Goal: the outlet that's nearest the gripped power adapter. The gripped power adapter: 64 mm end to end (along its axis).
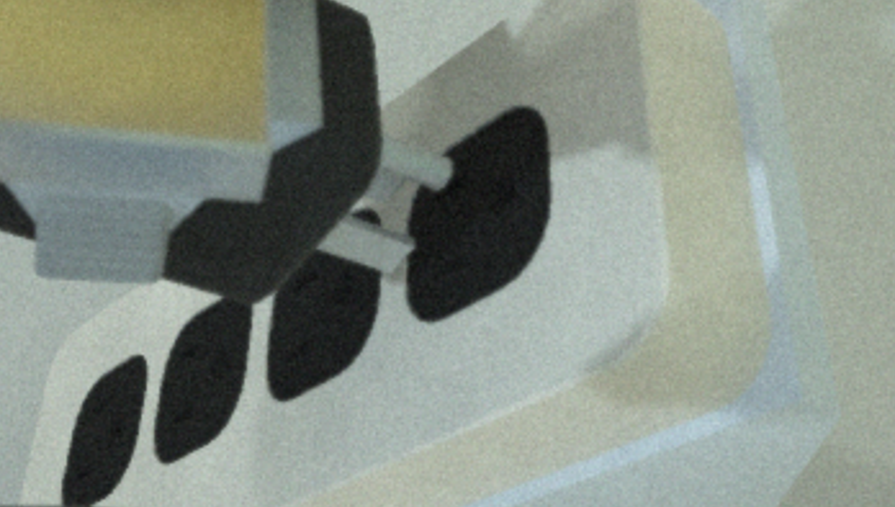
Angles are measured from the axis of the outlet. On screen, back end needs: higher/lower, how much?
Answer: Higher, 3°
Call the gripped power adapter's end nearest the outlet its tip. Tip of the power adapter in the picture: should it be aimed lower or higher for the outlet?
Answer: lower
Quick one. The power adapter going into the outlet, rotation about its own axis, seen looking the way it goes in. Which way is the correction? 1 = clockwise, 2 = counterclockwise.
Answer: 1
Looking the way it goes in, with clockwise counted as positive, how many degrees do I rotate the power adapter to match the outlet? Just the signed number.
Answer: +11
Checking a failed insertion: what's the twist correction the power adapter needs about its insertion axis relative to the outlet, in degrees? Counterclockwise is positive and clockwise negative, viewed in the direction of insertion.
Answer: -11°
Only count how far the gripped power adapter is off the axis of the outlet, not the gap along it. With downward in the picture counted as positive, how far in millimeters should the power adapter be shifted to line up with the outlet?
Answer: -1.5 mm
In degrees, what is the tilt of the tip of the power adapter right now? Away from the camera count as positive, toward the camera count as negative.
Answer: -4°
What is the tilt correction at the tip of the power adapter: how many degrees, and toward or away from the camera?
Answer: 4° away from the camera
